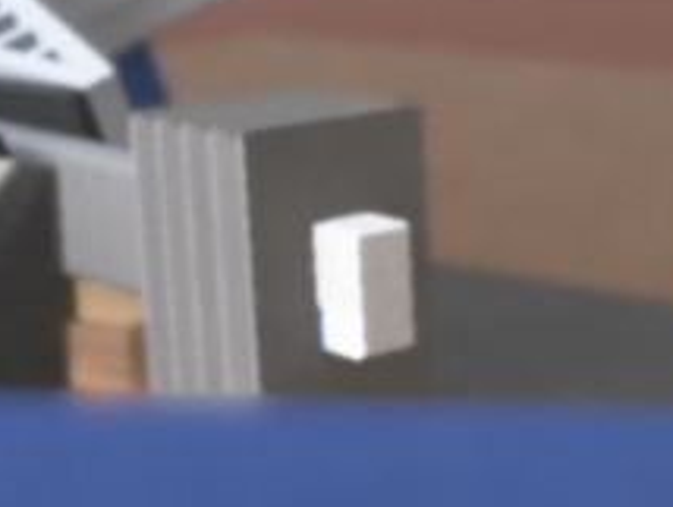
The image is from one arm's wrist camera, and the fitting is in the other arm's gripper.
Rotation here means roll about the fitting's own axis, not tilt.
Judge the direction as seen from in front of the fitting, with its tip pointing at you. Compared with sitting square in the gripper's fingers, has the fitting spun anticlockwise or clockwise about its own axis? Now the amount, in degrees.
Clockwise, 19 deg
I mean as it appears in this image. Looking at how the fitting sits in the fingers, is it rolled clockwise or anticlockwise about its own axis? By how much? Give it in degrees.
Clockwise, 19 deg
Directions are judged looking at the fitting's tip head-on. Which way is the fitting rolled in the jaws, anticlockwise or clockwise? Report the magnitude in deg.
Clockwise, 19 deg
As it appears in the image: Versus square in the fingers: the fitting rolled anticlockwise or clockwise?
Clockwise
